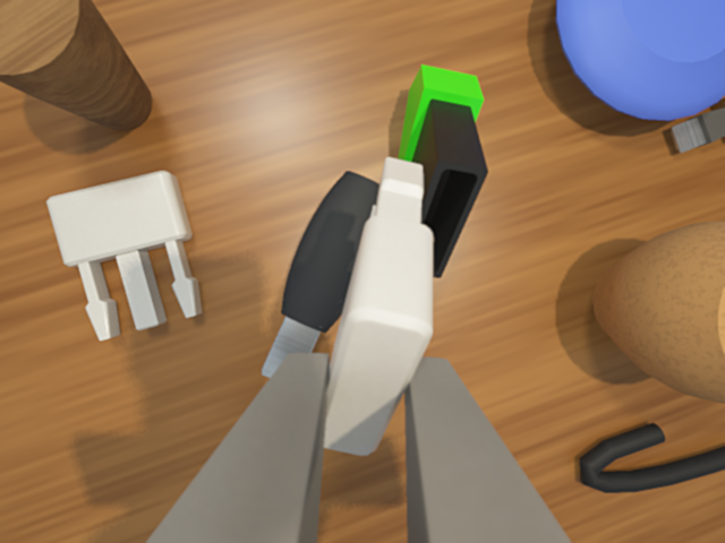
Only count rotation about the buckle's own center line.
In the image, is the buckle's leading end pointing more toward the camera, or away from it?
away
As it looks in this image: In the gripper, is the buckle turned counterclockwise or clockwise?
clockwise
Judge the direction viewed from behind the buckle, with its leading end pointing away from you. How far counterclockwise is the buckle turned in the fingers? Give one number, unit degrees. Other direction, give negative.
-10.3
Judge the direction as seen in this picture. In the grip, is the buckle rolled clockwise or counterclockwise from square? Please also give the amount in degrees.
clockwise, 10.3°
